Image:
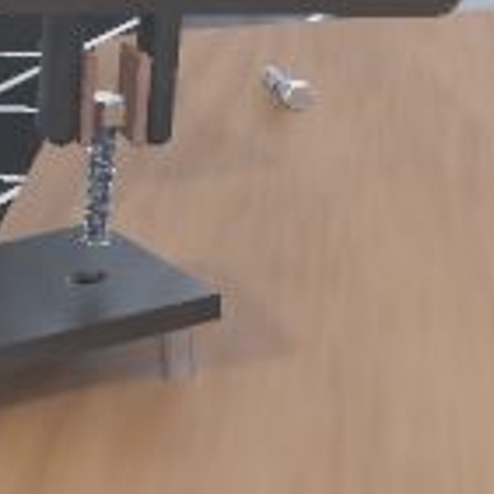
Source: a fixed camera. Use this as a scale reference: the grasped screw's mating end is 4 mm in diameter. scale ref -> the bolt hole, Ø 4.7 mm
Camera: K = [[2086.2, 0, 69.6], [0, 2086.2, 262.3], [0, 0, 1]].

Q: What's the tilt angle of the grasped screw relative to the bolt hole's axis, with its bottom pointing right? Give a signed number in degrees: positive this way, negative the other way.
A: -10

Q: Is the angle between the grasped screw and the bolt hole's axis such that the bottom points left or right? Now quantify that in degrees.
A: 10° left

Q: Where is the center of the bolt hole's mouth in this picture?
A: (86, 277)

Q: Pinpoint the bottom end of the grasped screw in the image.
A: (94, 243)

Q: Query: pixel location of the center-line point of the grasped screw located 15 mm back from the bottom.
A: (102, 151)

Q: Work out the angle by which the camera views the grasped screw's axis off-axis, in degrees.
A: 72

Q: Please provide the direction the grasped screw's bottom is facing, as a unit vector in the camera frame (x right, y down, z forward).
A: [-0.07, 0.94, 0.32]

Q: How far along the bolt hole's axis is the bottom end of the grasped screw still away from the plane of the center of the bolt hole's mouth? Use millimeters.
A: 5.5 mm

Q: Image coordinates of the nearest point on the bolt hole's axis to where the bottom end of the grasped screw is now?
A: (83, 245)

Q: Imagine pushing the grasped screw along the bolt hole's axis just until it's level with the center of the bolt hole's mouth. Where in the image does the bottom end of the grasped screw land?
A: (98, 275)
